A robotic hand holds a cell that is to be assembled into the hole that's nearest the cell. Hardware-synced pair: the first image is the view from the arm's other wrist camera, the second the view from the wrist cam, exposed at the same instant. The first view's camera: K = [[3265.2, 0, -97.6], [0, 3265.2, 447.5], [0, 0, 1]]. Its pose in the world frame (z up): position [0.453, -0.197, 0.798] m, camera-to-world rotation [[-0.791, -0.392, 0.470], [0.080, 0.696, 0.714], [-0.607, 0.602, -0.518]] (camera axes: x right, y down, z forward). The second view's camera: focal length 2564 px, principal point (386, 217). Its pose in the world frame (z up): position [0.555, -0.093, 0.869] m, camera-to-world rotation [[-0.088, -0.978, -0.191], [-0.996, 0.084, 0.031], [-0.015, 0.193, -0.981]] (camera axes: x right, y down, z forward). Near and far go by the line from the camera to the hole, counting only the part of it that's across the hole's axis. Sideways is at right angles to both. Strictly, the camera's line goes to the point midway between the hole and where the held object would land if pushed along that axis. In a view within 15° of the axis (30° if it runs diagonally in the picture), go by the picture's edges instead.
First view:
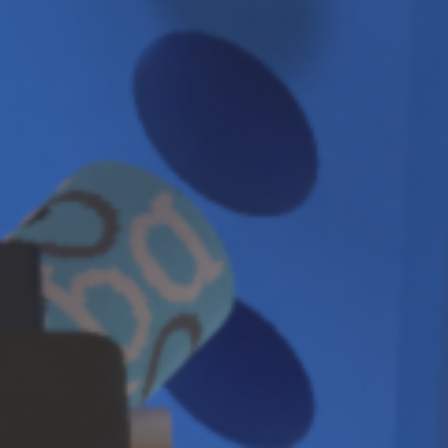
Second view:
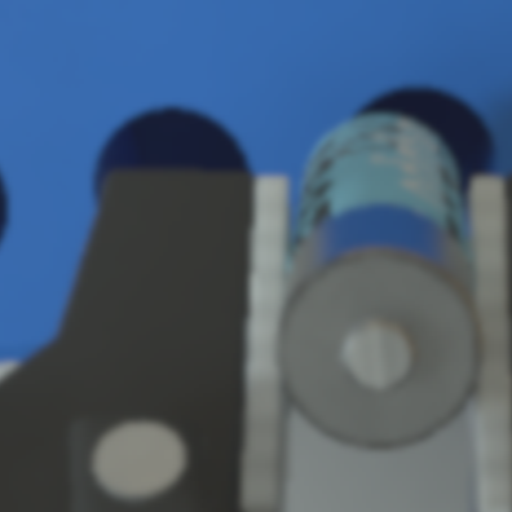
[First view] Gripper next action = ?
Move the cell 1.6 mm toward the top of the picture and 1.9 mm nearer to the camera. Then push it straight in.
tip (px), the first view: (150, 245)
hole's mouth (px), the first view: (224, 125)
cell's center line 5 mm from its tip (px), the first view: (92, 302)
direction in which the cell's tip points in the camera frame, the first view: [0.61, -0.59, 0.53]
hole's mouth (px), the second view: (417, 165)
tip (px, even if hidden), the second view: (380, 191)
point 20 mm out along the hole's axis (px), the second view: (416, 220)
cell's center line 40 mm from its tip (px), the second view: (379, 332)
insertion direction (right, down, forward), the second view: [0.01, -0.19, 0.98]
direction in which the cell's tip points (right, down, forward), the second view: [0.00, -0.19, 0.98]
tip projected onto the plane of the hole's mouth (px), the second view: (382, 172)
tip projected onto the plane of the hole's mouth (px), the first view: (230, 165)
